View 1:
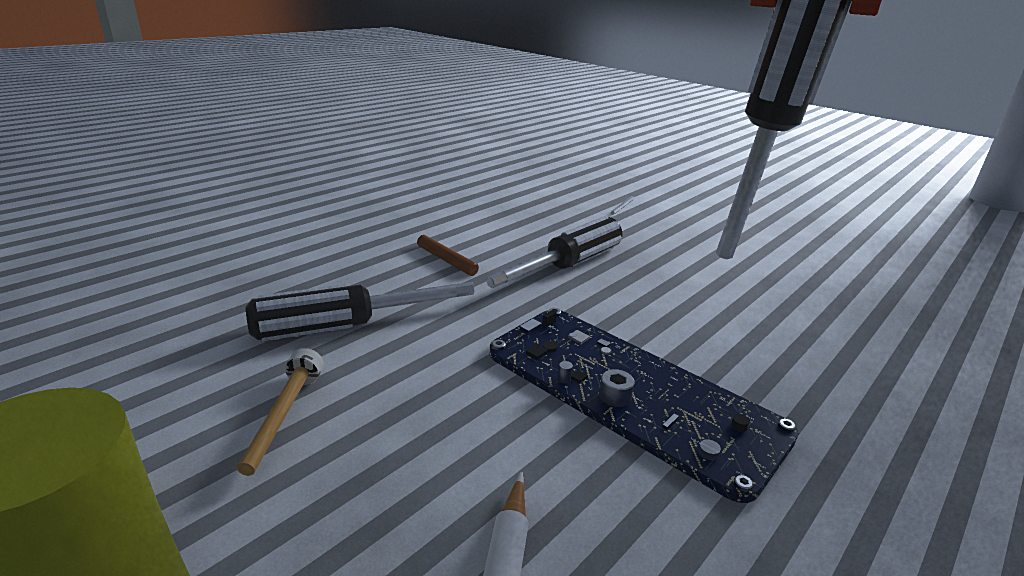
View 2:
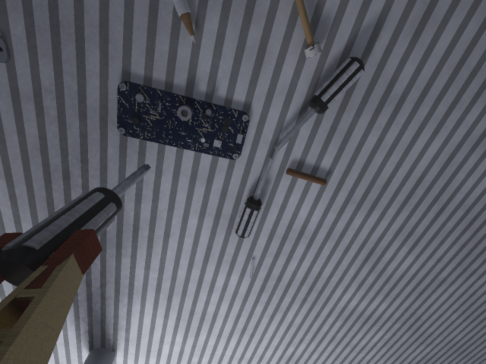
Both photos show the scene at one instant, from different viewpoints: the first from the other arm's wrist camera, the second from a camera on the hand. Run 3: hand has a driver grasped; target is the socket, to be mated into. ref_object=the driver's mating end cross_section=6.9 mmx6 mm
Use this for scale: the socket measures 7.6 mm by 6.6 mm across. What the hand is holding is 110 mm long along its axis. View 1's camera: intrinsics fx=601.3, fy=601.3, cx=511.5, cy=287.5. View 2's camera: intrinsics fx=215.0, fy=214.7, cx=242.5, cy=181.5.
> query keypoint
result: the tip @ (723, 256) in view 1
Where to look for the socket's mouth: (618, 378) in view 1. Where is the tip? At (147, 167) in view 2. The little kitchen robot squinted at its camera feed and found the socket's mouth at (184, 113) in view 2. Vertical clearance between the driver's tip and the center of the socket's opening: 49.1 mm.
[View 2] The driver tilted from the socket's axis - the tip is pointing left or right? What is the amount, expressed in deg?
Right, 5°
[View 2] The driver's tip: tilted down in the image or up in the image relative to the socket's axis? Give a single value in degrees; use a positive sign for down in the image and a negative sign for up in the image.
1
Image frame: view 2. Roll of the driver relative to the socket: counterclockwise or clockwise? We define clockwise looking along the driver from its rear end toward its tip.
Counterclockwise
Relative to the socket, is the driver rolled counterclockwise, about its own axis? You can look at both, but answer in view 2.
Yes
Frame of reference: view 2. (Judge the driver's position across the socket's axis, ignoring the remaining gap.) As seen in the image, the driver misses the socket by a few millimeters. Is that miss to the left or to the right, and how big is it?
To the left, 26 mm
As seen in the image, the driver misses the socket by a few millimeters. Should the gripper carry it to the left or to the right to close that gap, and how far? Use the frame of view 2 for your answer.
To the right, 26 mm
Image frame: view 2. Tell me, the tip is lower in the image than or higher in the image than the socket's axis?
Lower
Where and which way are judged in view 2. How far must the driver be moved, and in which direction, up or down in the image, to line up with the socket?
36 mm up
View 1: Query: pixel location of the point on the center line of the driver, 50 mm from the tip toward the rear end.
(765, 136)
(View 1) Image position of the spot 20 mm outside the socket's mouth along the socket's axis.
(624, 339)
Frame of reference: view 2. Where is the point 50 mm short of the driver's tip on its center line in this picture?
(112, 196)
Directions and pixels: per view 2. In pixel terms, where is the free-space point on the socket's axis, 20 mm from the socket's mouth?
(180, 116)
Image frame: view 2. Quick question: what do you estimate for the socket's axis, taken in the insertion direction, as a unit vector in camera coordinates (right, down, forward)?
[-0.06, -0.43, 0.90]
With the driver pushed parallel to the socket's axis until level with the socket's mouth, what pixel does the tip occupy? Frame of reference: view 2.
(163, 149)
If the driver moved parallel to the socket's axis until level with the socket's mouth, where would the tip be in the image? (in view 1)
(699, 354)
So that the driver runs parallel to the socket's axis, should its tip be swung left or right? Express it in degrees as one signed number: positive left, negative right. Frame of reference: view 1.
-5
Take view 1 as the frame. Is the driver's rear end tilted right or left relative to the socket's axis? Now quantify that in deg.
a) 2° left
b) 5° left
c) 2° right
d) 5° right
d
